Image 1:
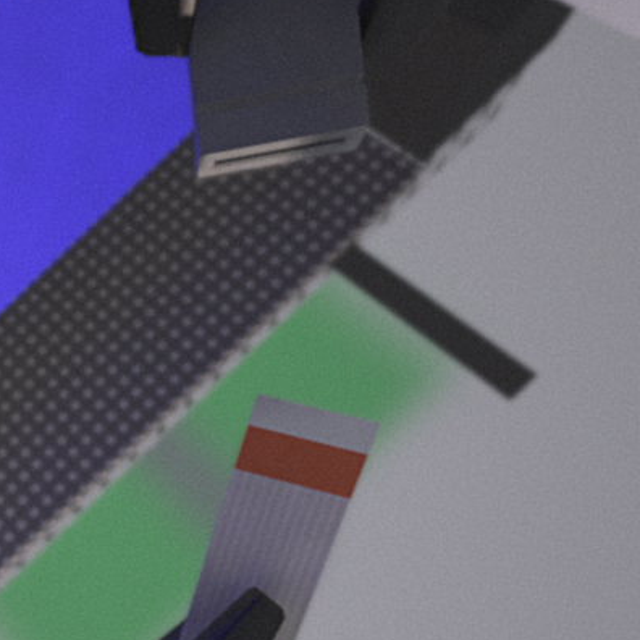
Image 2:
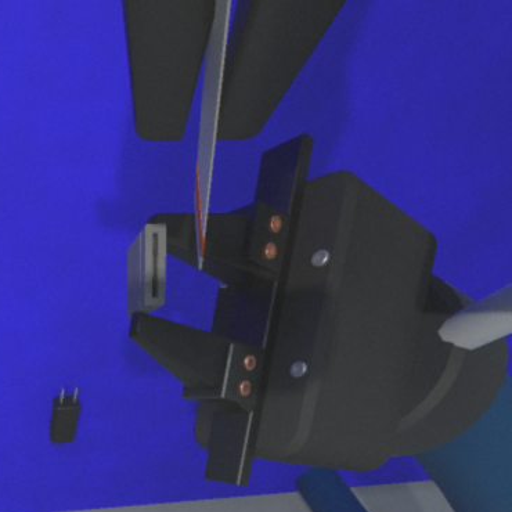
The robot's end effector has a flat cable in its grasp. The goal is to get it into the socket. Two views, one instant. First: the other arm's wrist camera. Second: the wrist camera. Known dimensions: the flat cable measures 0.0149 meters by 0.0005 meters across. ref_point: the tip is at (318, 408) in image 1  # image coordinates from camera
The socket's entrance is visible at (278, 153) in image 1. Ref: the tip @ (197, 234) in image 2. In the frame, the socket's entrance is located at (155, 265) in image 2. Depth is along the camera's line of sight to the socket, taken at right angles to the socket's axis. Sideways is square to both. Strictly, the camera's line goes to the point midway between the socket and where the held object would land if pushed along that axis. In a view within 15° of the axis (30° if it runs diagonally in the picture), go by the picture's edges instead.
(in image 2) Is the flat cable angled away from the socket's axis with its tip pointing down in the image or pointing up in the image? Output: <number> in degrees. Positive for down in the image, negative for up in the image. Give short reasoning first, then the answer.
Tip at (197, 234)
30 mm back along its center line: (209, 100)
If it were straight, that would be at (270, 170)
The difference has a component of 80.3 px up in the image
At about 8.08 px/mm, that's 80.3 / 8.08 = 9.9 mm
Its rear end leans asin(9.9 / 30) = 19° that way, so its tip points down in the image
So: +19
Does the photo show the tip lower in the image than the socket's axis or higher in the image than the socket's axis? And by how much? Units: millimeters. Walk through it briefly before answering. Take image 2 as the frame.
Tip at (197, 234), socket at (155, 265)
Gap along the axis ≈ 32.5 mm
Pushed straight in, it lands at (155, 272)
Its miss has a component of 6.8 px down in the image
Scale that way ≈ 4.12 px/mm
Offset = 6.8 / 4.12 = 1.7 mm
So: 1.7 mm lower
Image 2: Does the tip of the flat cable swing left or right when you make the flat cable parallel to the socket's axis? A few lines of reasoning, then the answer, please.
Tip at (197, 234)
30 mm back along its center line: (209, 100)
If it were straight, that would be at (270, 170)
The difference has a component of 59.2 px left
At about 7.17 px/mm, that's 59.2 / 7.17 = 8.3 mm
Its rear end leans asin(8.3 / 30) = 16° that way, so its tip points right
So: Left
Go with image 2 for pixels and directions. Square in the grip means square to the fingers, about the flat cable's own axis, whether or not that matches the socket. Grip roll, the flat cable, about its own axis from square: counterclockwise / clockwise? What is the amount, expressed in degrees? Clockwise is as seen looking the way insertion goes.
1° counterclockwise
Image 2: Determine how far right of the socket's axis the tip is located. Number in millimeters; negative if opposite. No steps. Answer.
+0.1
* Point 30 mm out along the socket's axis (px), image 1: (301, 389)
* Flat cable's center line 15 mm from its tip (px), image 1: (278, 518)
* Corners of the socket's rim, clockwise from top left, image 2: (153, 232), (158, 232), (157, 296), (152, 297)
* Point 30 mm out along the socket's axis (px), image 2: (193, 229)
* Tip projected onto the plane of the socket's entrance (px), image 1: (292, 150)
